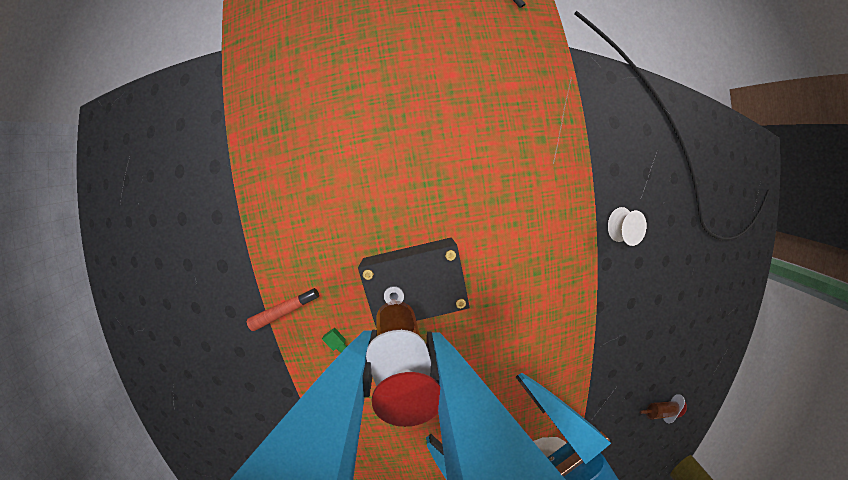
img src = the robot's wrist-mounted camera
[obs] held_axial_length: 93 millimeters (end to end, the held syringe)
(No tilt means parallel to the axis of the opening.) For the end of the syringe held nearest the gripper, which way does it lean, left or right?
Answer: right
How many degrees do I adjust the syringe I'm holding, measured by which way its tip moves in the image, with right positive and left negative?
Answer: 5°
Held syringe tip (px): [393, 301]
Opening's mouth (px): [393, 296]
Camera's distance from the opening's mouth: 19.8 cm
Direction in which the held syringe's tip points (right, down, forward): [-0.14, -0.20, 0.97]
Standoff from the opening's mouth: 7 mm
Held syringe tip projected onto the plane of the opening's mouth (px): [393, 297]
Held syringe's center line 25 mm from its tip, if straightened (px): [391, 319]
